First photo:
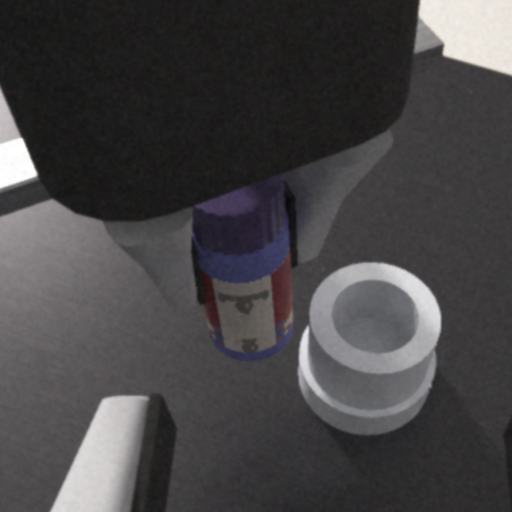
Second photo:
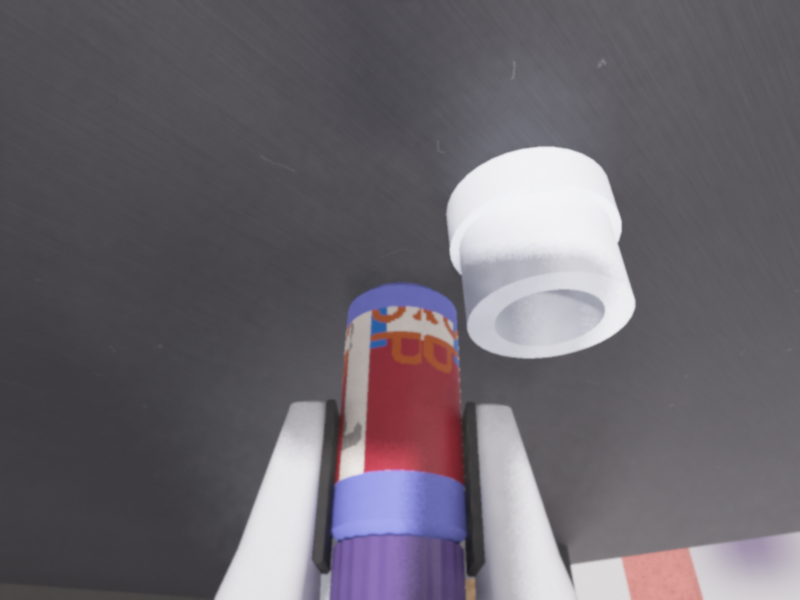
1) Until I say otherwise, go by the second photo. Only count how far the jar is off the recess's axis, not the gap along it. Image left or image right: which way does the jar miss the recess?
Image left
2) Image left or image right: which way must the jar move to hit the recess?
Image right
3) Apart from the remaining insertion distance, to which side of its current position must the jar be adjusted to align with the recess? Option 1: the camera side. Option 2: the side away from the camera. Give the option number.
2
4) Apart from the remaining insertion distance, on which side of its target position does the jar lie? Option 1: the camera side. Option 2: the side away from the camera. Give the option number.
1
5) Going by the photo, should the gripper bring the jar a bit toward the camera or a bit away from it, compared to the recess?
A bit away from the camera, 14.1 mm.
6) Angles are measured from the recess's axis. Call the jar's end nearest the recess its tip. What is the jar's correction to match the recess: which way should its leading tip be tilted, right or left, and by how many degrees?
Left, 2 degrees
